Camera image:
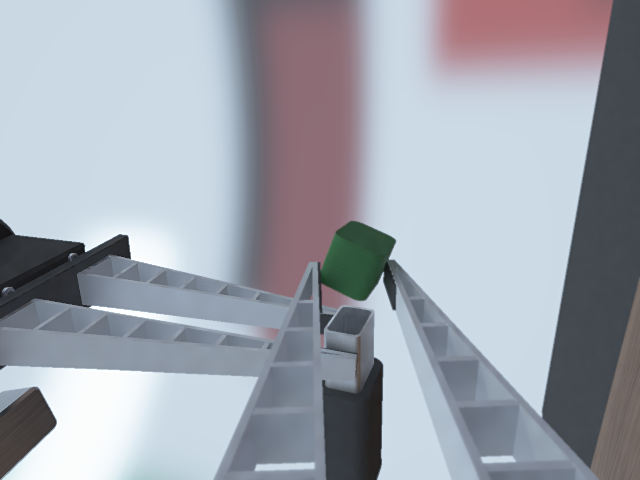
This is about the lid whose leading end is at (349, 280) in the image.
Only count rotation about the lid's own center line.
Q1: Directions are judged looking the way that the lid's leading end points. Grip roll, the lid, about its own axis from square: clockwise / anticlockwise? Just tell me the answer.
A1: clockwise
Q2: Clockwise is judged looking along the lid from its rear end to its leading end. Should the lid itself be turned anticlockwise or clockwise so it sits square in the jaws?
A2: anticlockwise
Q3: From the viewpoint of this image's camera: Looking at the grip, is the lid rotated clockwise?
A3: yes
